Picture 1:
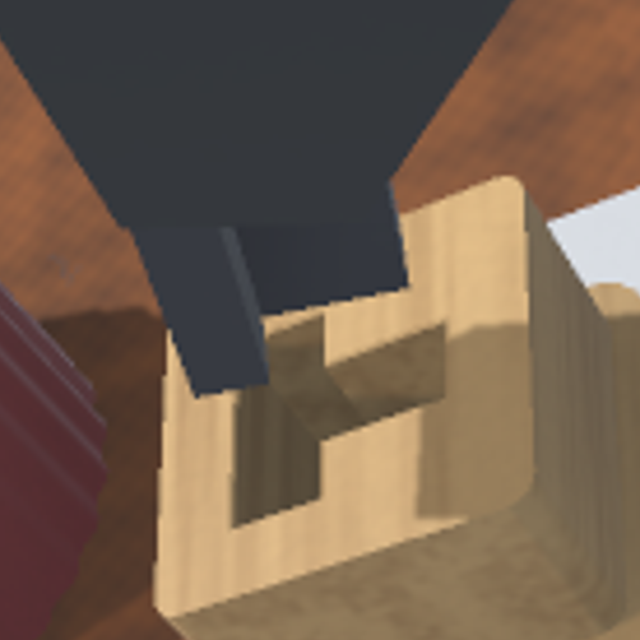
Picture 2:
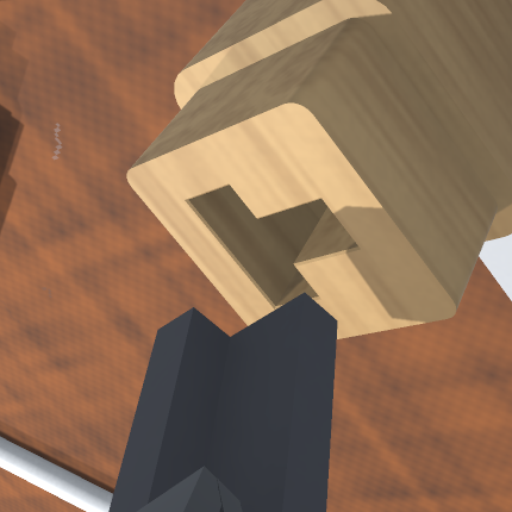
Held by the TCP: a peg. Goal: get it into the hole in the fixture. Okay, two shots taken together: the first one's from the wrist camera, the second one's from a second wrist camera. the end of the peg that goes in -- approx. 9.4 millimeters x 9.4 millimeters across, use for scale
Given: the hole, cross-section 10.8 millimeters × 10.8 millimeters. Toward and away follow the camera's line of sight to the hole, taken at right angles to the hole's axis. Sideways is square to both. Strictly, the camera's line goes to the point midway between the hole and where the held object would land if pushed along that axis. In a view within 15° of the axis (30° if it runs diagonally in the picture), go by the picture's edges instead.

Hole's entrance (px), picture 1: [338, 395]
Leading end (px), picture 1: [295, 285]
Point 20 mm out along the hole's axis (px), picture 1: [96, 90]
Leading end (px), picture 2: [264, 336]
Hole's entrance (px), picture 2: [282, 240]
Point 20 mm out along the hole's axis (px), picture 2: [127, 487]
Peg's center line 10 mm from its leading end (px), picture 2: [244, 477]
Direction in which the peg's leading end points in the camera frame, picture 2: [0.08, -0.53, 0.84]
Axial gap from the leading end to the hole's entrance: 8 mm
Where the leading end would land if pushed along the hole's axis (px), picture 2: [317, 247]
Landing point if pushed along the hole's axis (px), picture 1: [384, 400]
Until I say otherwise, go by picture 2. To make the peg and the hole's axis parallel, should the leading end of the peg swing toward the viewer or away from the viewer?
Toward
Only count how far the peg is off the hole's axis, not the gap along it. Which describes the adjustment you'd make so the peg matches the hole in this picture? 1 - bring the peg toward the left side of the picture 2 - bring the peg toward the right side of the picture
1
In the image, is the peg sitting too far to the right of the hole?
Yes
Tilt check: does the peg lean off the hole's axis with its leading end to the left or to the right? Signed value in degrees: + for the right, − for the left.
-16
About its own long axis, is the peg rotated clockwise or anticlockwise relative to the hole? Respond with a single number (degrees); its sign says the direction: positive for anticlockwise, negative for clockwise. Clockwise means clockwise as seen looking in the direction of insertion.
4
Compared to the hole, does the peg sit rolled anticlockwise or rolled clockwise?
Anticlockwise
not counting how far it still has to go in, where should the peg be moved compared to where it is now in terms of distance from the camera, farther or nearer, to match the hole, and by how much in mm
farther, 1 mm
